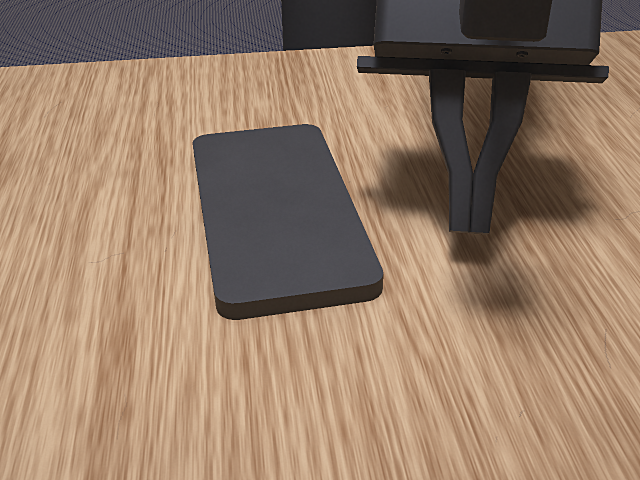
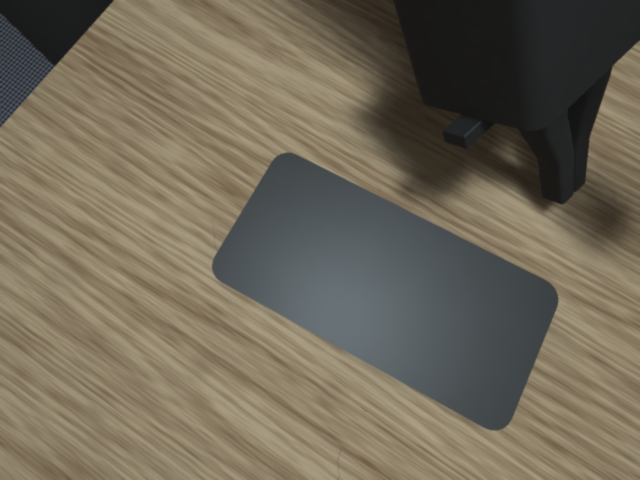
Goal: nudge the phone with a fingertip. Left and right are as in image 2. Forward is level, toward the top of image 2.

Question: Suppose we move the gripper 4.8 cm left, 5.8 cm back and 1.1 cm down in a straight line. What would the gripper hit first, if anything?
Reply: The phone
